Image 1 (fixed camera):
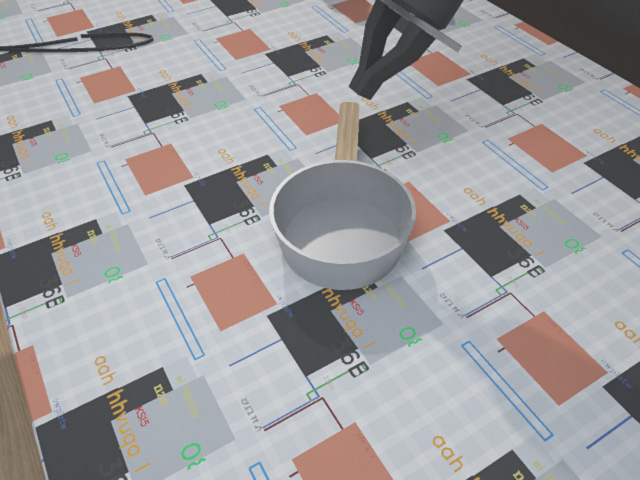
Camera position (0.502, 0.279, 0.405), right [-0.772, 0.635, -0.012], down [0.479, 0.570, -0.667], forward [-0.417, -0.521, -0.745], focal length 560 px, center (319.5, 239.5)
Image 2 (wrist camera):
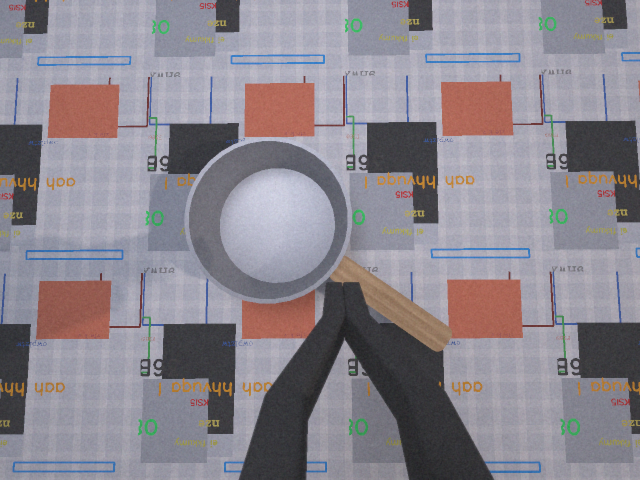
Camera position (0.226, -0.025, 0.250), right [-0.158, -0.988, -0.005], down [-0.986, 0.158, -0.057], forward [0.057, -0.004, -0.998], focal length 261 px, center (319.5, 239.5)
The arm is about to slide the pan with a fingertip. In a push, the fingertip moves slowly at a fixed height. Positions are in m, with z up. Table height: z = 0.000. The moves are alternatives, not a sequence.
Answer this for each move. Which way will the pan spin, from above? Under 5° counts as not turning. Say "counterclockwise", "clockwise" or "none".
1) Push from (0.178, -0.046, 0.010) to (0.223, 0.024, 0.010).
clockwise
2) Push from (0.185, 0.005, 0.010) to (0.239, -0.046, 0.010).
counterclockwise
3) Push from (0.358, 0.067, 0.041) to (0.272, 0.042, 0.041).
counterclockwise
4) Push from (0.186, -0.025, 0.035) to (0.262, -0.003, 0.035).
counterclockwise
